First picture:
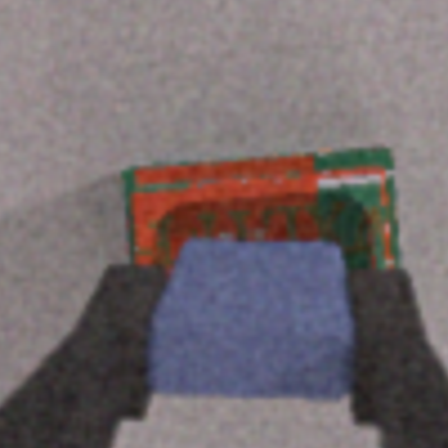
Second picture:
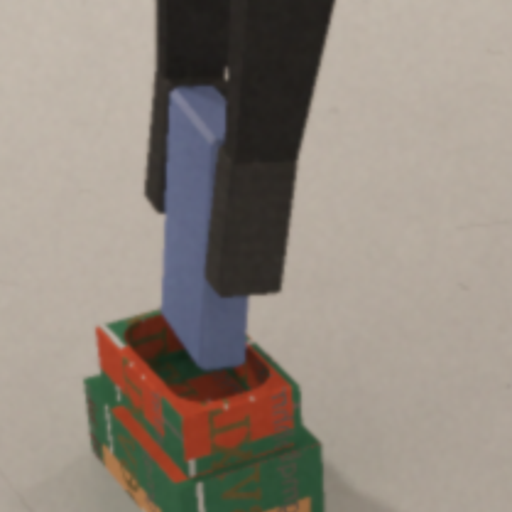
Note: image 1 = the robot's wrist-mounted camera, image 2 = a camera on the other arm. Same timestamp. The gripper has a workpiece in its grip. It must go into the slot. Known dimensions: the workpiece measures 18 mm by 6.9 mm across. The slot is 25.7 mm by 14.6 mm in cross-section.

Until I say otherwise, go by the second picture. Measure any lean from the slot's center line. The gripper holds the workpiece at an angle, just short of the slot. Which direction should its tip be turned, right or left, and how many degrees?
Right, 7 degrees
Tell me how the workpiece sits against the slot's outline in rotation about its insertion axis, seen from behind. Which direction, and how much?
Clockwise, 6 degrees
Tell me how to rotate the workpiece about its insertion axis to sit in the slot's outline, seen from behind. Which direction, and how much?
Counterclockwise, 6 degrees
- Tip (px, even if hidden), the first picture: (260, 269)
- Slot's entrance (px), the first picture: (264, 259)
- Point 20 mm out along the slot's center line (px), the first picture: (264, 282)
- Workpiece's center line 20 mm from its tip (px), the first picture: (255, 317)
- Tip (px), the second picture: (201, 340)
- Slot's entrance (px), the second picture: (195, 353)
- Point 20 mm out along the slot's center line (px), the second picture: (185, 228)
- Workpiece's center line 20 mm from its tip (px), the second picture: (209, 213)
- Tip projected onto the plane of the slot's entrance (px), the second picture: (203, 353)
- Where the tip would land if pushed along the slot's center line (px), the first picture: (260, 267)
